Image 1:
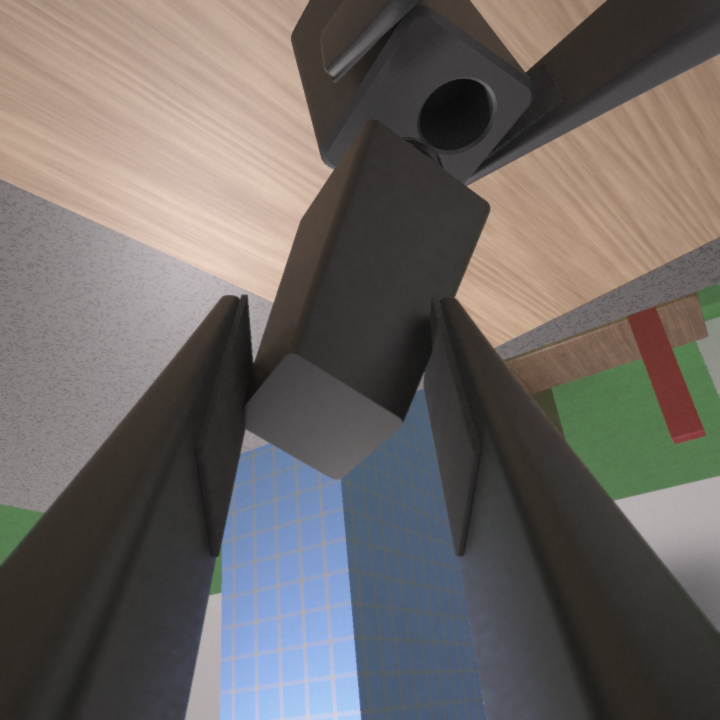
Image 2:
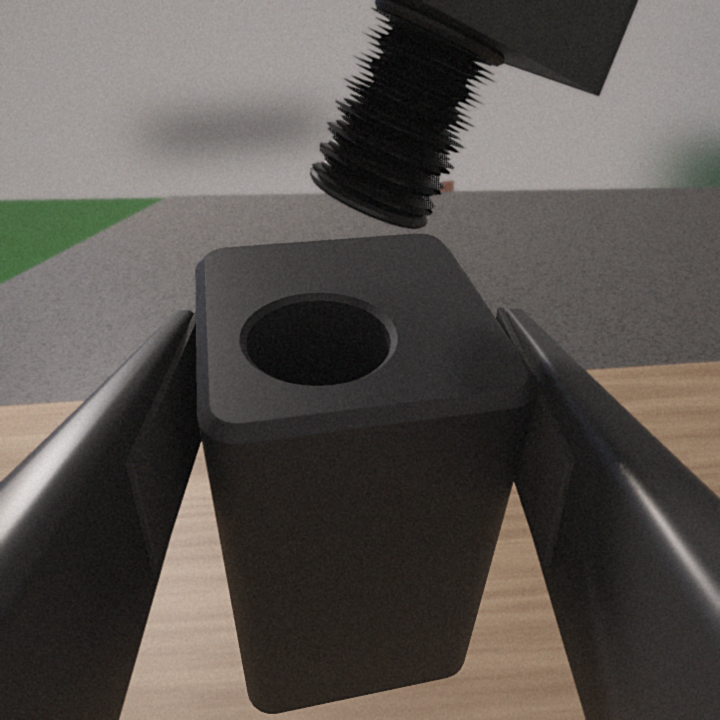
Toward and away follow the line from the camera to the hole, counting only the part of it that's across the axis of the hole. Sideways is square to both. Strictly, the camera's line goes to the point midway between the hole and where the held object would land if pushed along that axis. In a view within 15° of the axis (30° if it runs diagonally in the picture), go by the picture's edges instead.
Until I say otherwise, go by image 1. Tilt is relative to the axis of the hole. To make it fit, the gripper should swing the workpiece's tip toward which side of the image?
Left
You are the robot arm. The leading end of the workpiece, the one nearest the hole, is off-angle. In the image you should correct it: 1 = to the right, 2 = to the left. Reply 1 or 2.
2
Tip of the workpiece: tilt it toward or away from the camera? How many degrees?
Toward, 18°
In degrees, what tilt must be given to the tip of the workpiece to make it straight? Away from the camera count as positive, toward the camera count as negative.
-18°
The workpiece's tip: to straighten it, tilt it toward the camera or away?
Toward, by 18°.
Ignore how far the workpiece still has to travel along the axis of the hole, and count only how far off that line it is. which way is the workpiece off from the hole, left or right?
left
